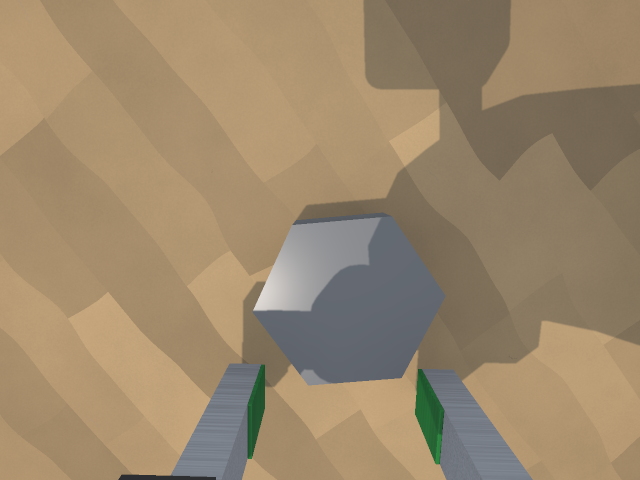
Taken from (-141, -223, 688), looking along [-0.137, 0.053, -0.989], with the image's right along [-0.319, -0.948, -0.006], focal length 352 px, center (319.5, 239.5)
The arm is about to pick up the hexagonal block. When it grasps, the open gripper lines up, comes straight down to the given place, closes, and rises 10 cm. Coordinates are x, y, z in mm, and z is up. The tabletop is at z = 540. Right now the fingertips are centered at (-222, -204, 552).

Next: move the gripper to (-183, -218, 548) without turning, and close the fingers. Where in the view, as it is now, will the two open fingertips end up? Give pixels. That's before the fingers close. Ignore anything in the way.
(266, 287) and (420, 291)

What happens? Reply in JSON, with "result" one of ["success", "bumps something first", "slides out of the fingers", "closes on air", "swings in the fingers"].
{"result": "bumps something first"}

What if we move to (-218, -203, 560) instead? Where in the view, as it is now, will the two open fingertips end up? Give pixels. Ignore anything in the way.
(255, 391) and (416, 396)

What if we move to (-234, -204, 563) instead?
(270, 429) and (432, 434)

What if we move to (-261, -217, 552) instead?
(324, 458) and (470, 463)
